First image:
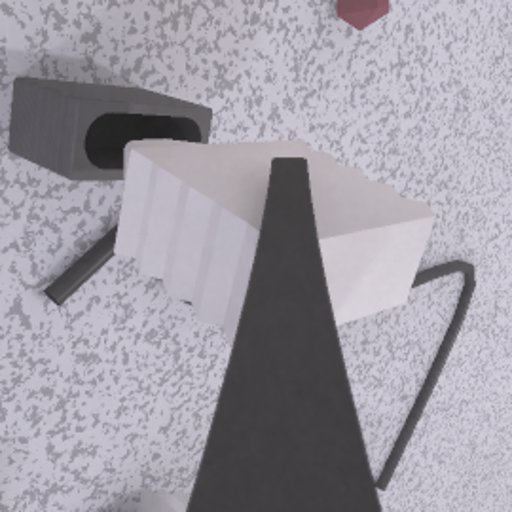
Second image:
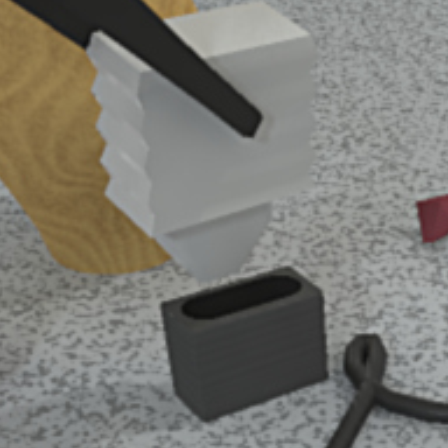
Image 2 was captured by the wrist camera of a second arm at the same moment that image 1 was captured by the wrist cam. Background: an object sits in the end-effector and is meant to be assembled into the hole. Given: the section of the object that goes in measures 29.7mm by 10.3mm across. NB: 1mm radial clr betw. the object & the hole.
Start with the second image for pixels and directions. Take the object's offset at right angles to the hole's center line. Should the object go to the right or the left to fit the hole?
It should go to the right.
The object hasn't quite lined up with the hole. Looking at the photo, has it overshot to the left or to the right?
It has overshot to the left.
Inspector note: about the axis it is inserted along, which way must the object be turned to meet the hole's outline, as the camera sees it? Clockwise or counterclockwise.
clockwise
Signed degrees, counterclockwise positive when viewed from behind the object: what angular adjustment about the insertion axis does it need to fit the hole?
-3.9
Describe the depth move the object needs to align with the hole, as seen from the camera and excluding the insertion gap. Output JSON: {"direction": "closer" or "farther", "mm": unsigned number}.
{"direction": "farther", "mm": 2.2}
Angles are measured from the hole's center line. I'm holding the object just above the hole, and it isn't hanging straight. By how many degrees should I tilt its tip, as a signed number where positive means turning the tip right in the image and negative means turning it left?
3.5°
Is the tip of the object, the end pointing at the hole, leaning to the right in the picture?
No
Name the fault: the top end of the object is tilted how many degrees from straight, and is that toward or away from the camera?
7.7 degrees toward the camera
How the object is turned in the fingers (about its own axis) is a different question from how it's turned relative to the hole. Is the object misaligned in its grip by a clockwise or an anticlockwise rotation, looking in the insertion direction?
Clockwise
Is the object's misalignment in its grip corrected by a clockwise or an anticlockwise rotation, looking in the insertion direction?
Anticlockwise
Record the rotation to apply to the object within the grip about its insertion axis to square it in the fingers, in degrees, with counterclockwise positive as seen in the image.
+11.4°
